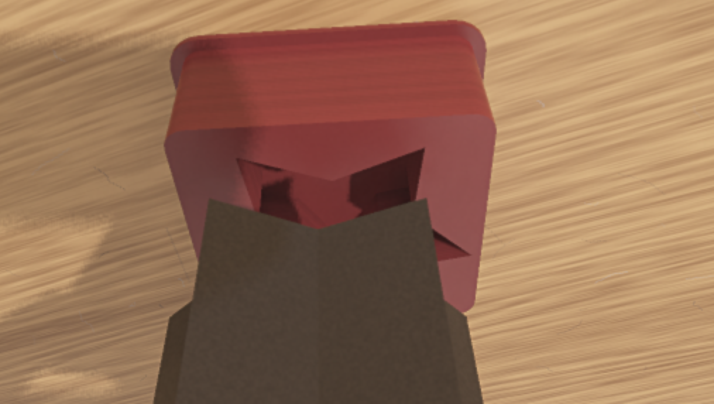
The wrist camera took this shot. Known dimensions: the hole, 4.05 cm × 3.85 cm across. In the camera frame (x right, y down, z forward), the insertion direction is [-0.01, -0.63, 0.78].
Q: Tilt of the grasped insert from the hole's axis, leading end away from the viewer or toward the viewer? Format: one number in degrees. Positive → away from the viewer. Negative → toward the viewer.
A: 1
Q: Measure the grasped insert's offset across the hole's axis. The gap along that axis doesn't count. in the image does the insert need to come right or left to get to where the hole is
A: right
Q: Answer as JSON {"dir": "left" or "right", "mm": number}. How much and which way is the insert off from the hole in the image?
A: {"dir": "left", "mm": 3}
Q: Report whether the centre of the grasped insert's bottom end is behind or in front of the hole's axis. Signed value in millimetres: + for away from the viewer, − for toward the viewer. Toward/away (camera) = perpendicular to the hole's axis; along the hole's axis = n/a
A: -8
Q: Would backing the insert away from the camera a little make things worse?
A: No
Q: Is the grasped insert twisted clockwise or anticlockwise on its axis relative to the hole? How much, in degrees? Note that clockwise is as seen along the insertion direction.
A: 4° clockwise
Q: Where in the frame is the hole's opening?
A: (336, 234)
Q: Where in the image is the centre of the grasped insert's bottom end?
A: (318, 287)
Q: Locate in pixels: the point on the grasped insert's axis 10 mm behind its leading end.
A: (318, 364)
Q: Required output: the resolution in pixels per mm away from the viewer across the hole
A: 4.3
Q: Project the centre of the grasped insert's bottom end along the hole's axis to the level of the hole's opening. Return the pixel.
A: (317, 199)
